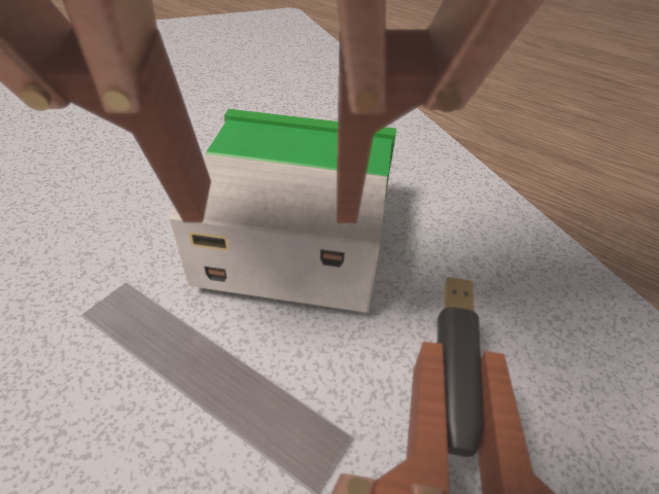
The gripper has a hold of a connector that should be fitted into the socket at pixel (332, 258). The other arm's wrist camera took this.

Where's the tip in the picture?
(457, 284)
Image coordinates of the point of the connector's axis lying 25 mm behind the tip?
(458, 355)
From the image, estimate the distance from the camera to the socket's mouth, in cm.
15.6 cm
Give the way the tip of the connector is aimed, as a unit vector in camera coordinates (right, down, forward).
[0.16, -0.77, 0.61]
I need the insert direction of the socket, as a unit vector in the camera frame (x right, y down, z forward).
[0.15, -0.69, 0.71]
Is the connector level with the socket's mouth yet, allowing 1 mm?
No
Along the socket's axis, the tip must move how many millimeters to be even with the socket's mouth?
9.3 mm
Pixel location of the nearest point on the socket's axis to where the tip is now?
(328, 278)
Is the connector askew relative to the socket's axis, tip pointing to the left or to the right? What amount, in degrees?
1.2 degrees right
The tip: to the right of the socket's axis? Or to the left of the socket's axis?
Right
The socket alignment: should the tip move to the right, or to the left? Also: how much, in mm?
42.5 mm left
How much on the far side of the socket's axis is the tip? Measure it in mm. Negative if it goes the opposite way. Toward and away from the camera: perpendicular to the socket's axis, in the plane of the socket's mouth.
-2.1
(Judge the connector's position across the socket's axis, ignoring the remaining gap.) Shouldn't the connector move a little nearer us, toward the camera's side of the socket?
No
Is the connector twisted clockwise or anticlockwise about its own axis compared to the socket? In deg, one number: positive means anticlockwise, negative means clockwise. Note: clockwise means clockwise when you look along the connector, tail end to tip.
-0.6
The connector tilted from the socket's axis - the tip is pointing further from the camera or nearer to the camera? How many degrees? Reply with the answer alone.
7.2 degrees nearer
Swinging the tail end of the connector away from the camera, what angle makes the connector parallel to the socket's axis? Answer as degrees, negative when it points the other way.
-7.2
